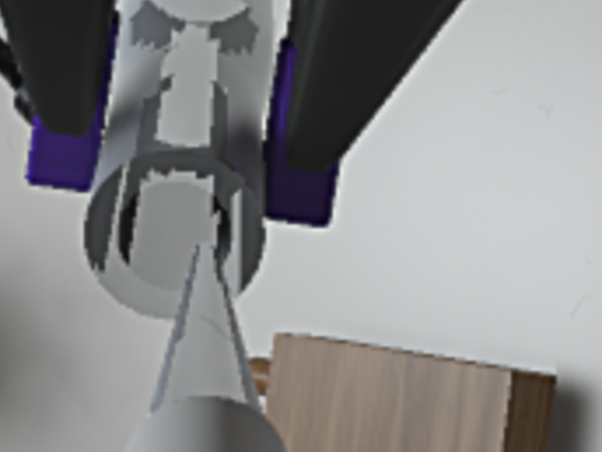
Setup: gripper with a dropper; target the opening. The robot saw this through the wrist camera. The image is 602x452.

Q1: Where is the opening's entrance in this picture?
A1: [174, 236]
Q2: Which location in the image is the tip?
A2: [206, 251]
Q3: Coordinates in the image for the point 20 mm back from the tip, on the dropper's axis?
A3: [206, 358]
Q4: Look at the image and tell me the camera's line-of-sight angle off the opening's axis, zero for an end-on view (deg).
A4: 21
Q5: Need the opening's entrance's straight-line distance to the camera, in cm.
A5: 17.7 cm
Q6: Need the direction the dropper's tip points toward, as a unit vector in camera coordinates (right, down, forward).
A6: [-0.03, -0.35, 0.94]
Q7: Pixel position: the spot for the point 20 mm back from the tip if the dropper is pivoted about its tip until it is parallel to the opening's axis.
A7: [201, 347]
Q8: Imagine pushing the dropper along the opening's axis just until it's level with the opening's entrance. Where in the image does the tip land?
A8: [208, 212]
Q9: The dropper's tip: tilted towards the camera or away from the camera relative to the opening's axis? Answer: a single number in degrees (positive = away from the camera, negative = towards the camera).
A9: -3
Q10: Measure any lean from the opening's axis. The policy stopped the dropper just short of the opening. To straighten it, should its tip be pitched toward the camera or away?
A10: Its tip should be pitched away from the camera.
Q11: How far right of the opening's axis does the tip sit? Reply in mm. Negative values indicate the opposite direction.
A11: +2.9
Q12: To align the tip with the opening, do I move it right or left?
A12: Left
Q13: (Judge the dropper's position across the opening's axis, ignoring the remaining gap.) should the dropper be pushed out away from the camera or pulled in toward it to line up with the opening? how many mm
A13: pushed out away from the camera, 2.5 mm
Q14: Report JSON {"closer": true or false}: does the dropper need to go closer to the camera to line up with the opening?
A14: {"closer": false}
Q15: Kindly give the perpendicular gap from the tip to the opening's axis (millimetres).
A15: 3.8
